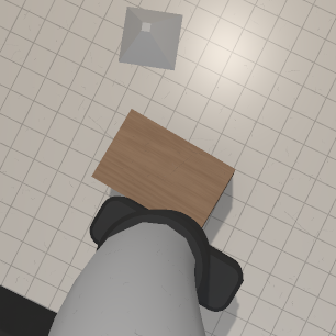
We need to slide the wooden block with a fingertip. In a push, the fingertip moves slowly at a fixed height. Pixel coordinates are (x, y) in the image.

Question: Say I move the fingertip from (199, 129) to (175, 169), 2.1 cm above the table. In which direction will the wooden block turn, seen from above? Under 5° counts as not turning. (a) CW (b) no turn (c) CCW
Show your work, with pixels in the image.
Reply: In the image, it goes mostly down.
The center of mass is at (168, 176).
The push's line passes through the center of mass.
Pushing down, through the center of mass, slides it with almost no turn.
Answer: b
